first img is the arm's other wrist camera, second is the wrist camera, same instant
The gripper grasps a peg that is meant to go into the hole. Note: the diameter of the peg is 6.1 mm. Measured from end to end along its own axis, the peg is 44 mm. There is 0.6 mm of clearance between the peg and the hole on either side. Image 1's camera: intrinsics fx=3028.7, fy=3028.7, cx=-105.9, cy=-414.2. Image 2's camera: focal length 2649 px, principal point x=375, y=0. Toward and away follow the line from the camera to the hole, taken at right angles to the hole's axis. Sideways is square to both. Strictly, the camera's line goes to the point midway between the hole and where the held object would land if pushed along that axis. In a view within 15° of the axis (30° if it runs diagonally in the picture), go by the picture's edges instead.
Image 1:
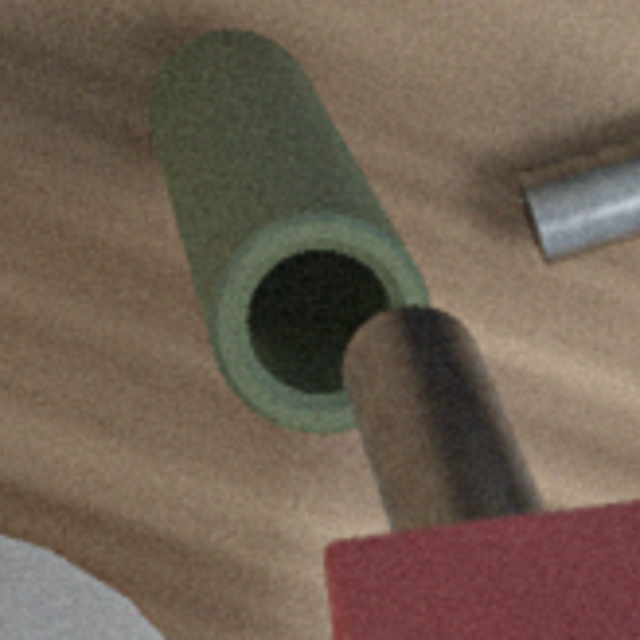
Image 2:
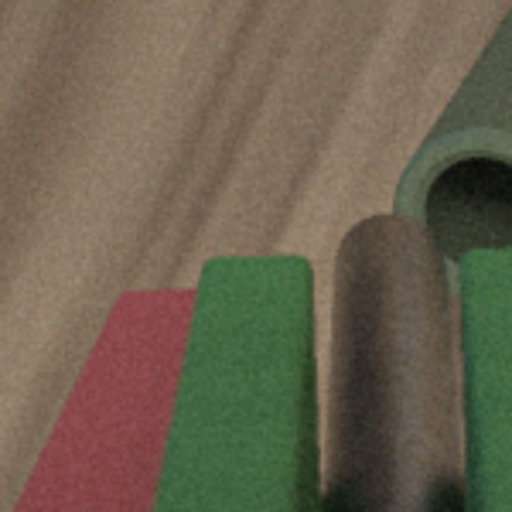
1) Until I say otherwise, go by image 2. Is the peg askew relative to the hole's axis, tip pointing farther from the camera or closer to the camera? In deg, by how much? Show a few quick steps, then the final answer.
Tip at x=390, y=266
30 mm back along its center line: x=393, y=484
If it were straight, that would be at x=255, y=489
The difference has a component of 67.3 px closer to the camera
At about 20.88 px/mm, that's 67.3 / 20.88 = 3.2 mm
Its tail end leans asin(3.2 / 30) = 6° that way, so its tip points farther from the camera
So: farther, 6 deg
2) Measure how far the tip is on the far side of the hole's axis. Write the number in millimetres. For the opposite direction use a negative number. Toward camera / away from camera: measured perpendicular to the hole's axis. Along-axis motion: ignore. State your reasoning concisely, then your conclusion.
Image 2: tip at x=390, y=266, hole at x=481, y=218
Image 1: tip at x=412, y=369, hole at x=321, y=325
Let g be the gap along the axis, d the offset away from image 2's camera, and s the offset to the right in image 2
s ≈ -3.1 mm
In image 2 it looks 4.7 mm out along the axis: 0.35 g + 0.94 d + 0.03 s = 4.7
In image 1 it looks 3.2 mm out along the axis: 0.28 g - 0.67 d + 0.68 s = 3.2
Solving: g = 16.5 mm, d = -1.0 mm
So: -1.0
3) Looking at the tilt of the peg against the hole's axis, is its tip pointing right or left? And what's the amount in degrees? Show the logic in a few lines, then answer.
Tip at x=390, y=266
30 mm back along its center line: x=393, y=484
If it were straight, that would be at x=255, y=489
The difference has a component of 117.8 px right
At about 23.14 px/mm, that's 117.8 / 23.14 = 5.1 mm
Its tail end leans asin(5.1 / 30) = 10° that way, so its tip points left
So: left, 10 deg
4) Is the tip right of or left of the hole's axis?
left
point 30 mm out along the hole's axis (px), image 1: x=409, y=534
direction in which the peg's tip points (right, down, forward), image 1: [-0.01, -0.23, 0.97]
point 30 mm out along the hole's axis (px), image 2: x=382, y=403
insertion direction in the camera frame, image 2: [0.20, -0.23, 0.95]
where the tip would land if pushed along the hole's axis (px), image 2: x=443, y=179
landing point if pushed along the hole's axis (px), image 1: x=363, y=274
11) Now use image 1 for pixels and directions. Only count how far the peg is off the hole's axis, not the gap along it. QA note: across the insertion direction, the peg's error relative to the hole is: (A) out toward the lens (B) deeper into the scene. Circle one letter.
A
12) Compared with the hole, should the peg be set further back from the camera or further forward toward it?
Further back
